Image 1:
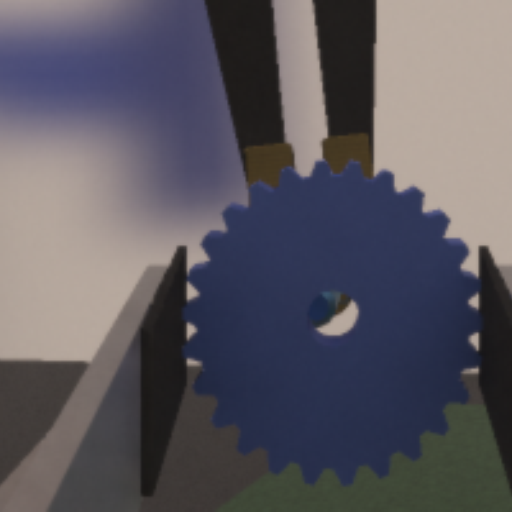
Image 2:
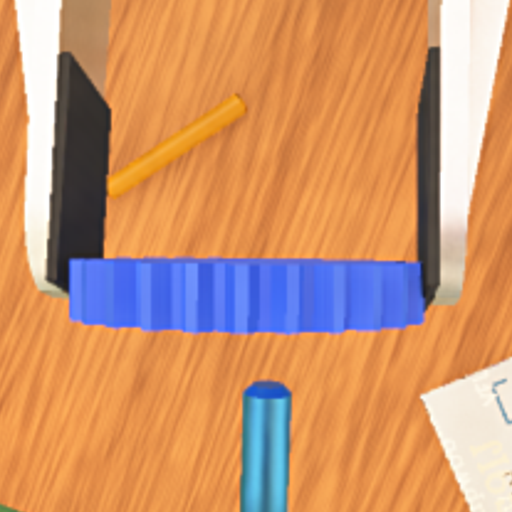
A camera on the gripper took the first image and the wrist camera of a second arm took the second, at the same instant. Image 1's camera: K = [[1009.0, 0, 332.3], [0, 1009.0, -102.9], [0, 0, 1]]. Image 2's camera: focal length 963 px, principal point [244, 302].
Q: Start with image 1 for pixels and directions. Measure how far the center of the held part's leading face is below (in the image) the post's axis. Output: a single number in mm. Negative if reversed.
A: -0.4

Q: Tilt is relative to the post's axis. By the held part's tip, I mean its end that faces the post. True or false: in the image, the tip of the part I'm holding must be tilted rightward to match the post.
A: True

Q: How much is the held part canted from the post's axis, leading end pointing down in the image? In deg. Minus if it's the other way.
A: -5.6

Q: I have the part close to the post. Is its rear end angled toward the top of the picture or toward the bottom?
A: Bottom
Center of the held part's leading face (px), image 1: [333, 309]
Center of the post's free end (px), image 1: [316, 306]
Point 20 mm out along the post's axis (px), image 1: [310, 317]
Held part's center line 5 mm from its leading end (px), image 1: [333, 315]
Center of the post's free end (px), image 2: [267, 384]
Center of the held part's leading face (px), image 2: [246, 317]
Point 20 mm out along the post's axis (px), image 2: [272, 239]
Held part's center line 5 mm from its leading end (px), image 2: [246, 281]
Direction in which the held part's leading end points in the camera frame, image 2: [-0.01, 1.00, 0.06]
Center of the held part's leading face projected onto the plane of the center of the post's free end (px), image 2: [244, 383]
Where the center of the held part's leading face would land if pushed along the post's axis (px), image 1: [334, 304]
